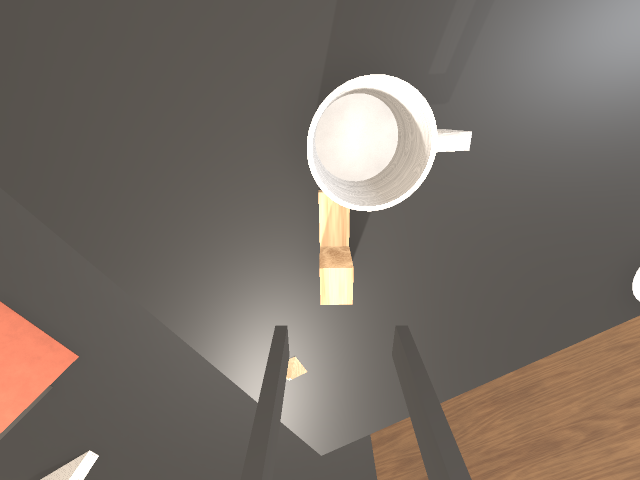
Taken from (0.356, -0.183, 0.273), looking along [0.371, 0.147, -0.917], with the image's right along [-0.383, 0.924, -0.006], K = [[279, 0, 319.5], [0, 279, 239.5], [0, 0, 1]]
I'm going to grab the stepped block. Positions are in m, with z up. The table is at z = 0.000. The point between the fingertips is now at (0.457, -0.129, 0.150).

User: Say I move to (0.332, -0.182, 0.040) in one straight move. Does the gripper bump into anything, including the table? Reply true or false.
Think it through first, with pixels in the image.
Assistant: Path of the gripper's tip: (340, 339) to (335, 87)
Height above the table: 0.150 m to 0.040 m
After 0.155 m, a finger hits the mug at (388, 92).
Answer: true

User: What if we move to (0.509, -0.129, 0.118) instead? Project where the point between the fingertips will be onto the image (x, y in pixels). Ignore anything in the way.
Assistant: (309, 358)

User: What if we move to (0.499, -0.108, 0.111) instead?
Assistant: (340, 349)

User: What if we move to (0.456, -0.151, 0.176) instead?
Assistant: (302, 364)

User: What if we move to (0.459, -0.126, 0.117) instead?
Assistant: (340, 307)

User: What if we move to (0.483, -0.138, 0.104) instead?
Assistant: (312, 316)

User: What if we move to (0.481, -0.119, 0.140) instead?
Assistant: (340, 358)

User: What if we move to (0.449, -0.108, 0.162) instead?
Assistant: (385, 355)

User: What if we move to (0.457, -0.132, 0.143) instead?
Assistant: (336, 328)
